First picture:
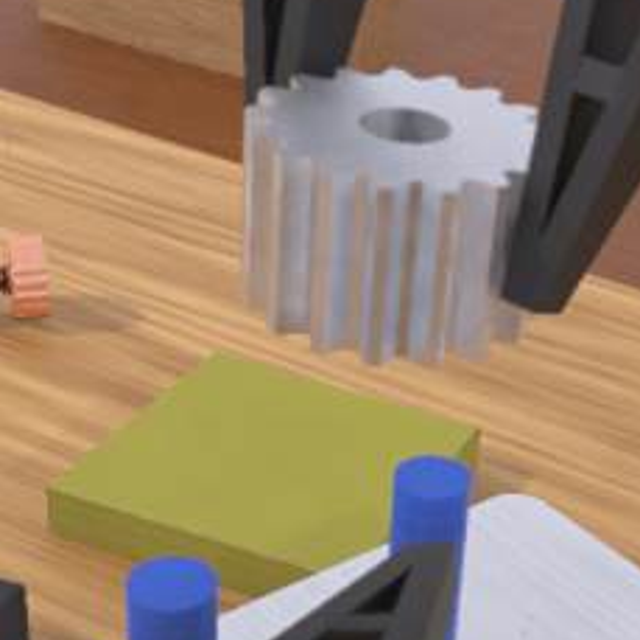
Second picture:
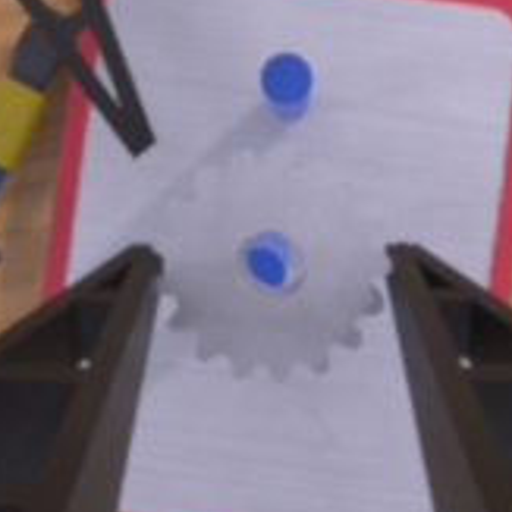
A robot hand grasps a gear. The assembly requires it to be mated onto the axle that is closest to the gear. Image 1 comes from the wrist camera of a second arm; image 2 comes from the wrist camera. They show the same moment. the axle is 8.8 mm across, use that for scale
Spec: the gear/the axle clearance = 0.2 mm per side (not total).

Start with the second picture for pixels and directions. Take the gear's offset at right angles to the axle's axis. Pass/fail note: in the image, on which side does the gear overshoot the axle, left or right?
Right
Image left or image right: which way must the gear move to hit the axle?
Image left
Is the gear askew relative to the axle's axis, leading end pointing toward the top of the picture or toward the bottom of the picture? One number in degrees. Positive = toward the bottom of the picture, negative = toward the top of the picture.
0.0
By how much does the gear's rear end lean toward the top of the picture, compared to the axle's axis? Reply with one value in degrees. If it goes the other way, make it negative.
0.0
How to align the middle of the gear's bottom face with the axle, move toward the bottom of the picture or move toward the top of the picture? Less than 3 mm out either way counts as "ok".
down
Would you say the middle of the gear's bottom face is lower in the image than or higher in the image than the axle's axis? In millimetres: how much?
4.8 mm higher
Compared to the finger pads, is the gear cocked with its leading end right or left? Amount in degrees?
2.8° right
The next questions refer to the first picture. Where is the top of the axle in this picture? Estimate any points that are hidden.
(432, 476)
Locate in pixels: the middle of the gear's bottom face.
(392, 292)
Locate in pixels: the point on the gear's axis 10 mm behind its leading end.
(399, 205)
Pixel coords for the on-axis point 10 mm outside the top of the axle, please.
(439, 400)
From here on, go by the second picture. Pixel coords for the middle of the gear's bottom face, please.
(277, 255)
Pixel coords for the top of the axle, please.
(259, 273)
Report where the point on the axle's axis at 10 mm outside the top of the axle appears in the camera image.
(256, 279)
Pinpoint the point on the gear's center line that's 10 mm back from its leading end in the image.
(273, 261)
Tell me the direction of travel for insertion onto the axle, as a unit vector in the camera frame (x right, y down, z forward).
[0.01, 0.05, 1.00]
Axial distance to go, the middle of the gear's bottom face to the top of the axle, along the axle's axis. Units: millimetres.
23.5 mm
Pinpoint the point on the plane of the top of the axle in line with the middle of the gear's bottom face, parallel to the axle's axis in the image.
(280, 245)
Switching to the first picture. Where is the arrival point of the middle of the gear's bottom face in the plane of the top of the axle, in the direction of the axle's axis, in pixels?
(380, 479)
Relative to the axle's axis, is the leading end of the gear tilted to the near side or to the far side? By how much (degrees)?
1.0° to the far side
